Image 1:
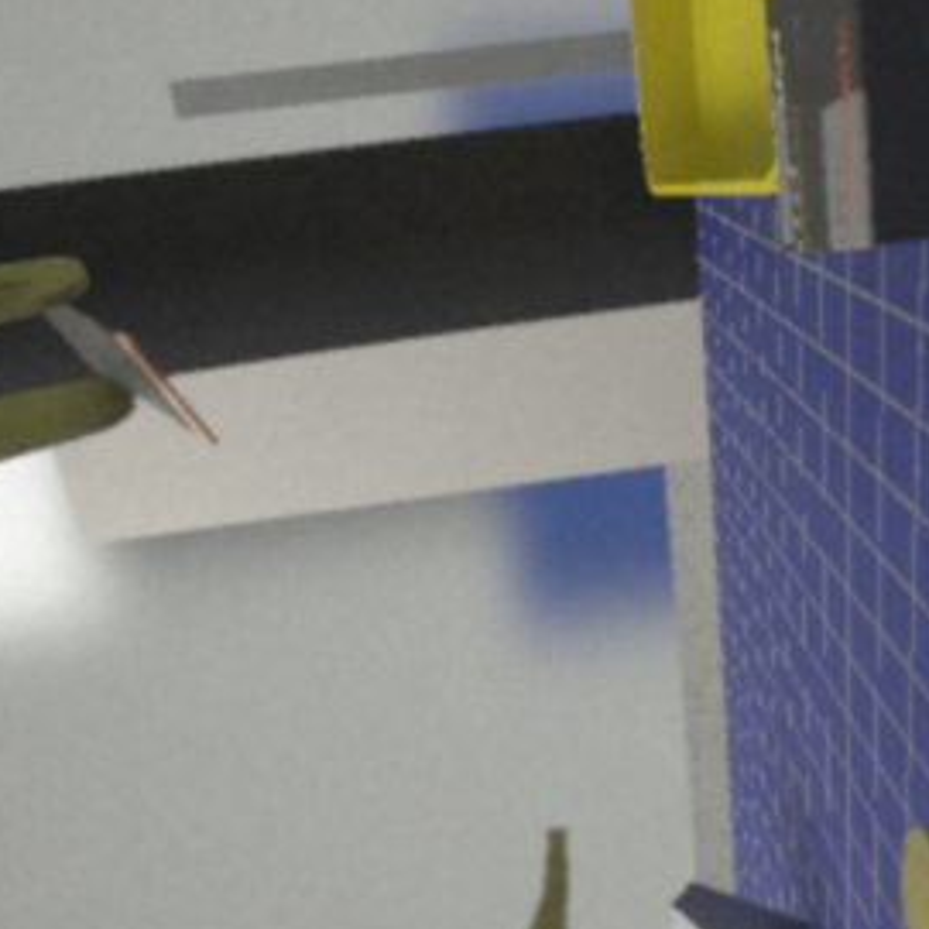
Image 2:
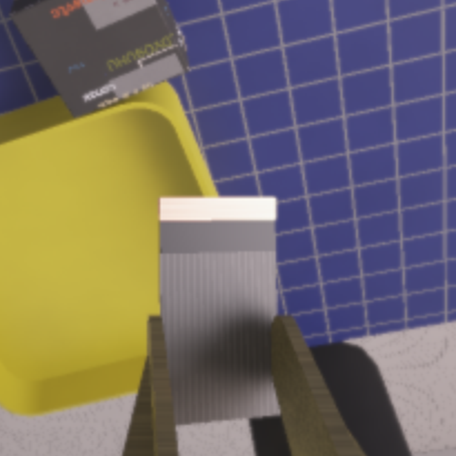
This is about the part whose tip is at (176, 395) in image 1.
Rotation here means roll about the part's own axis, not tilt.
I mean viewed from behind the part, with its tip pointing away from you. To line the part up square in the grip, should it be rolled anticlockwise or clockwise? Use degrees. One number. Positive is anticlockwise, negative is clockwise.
17

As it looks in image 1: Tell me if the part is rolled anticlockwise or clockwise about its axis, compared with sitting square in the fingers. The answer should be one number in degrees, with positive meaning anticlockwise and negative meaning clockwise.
17

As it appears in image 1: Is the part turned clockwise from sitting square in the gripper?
no

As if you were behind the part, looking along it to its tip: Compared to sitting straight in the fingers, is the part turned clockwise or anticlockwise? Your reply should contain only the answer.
clockwise
